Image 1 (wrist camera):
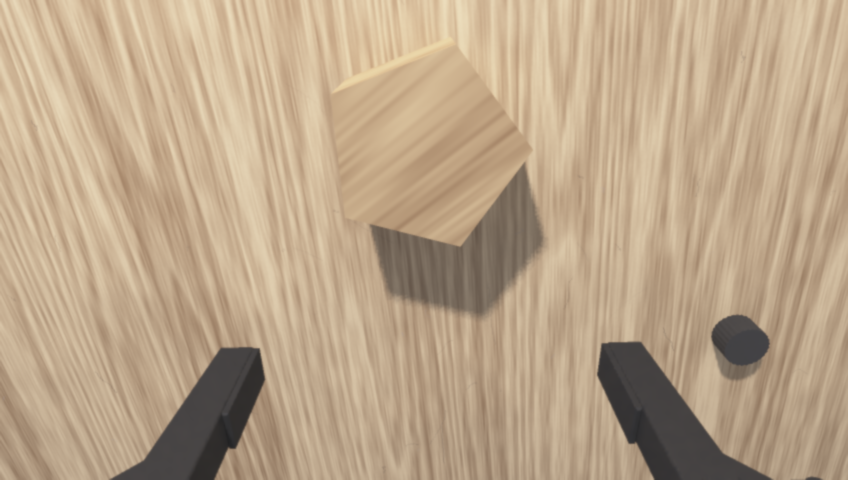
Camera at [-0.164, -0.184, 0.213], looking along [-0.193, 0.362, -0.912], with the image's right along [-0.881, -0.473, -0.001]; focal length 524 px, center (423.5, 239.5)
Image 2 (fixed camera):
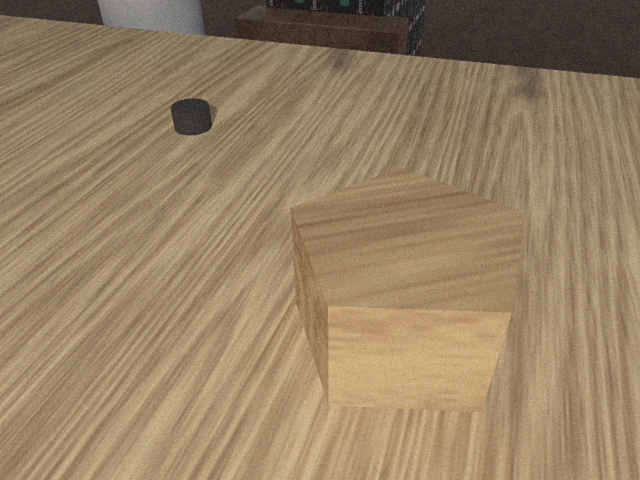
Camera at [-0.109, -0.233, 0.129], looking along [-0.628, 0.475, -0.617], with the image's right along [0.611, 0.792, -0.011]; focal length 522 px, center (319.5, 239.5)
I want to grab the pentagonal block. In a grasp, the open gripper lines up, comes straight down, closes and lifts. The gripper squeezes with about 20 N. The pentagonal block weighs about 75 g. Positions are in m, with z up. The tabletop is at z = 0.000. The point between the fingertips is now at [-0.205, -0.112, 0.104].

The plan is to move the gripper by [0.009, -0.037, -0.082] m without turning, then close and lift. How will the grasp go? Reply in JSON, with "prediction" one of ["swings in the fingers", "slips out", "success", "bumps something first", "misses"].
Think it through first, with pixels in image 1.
Open fingertips: [337, 143] and [569, 139]
Their height above the table: 0.023 m
Way in: clear.
The fingers overlap it by 0.017 m from their tips.
Width at the pads: 0.065 m
Once gripped, the pads press on it head-on.
Weight: about 75 g
Center of mass: [425, 140], 0.004 m horizontally from the middle of where it's gripped
The pads can hold that.
Answer: {"prediction": "success"}
